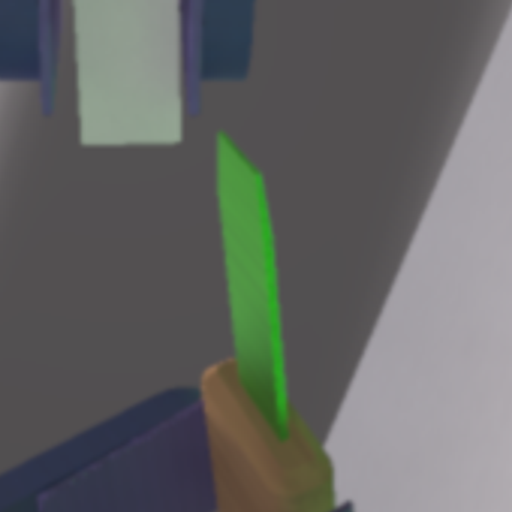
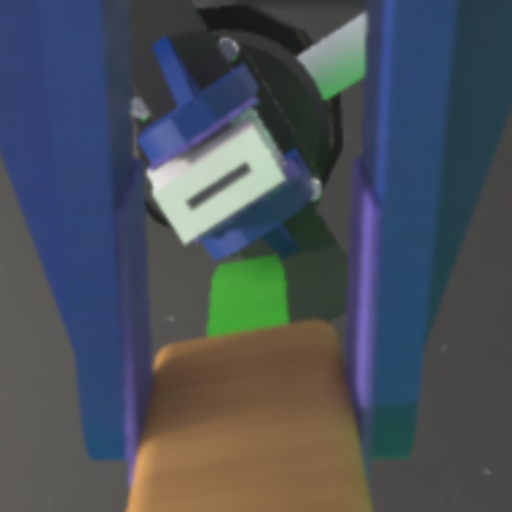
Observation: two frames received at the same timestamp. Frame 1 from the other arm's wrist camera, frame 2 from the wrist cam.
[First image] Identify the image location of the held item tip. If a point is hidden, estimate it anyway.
(238, 152)
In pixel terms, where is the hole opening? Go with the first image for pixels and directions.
(130, 96)
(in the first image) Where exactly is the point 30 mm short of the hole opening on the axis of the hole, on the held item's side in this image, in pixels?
(139, 331)
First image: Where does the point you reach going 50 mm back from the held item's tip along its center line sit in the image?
(269, 471)
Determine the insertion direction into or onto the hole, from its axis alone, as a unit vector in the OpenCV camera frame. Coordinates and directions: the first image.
[-0.04, -0.91, -0.42]
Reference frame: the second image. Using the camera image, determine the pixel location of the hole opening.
(218, 186)
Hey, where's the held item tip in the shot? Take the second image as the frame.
(248, 261)
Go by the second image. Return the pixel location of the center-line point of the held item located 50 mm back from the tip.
(248, 392)
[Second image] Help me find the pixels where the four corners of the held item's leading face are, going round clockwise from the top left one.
(219, 264), (275, 254), (276, 258), (220, 267)
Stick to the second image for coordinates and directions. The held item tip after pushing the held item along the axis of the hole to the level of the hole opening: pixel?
(246, 252)
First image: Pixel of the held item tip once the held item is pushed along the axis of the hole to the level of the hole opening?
(238, 84)
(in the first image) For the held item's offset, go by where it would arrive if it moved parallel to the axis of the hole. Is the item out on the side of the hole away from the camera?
Yes
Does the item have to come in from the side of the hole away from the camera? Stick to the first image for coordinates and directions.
Yes
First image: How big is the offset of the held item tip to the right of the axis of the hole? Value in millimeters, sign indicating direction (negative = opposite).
11.2
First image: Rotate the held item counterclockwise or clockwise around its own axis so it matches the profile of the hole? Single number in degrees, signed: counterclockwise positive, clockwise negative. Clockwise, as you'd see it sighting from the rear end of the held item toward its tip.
22
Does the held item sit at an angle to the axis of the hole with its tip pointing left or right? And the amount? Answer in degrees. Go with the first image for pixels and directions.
Left, 5°
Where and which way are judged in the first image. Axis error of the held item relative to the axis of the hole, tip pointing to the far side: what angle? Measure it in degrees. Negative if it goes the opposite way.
-6
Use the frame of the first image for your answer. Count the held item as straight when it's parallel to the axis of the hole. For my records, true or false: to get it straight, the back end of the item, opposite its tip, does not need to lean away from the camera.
True
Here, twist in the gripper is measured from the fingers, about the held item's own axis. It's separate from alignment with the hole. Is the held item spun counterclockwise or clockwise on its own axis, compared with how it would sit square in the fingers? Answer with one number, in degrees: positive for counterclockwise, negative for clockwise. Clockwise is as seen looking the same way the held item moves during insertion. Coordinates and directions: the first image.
10
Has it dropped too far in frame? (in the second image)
Yes
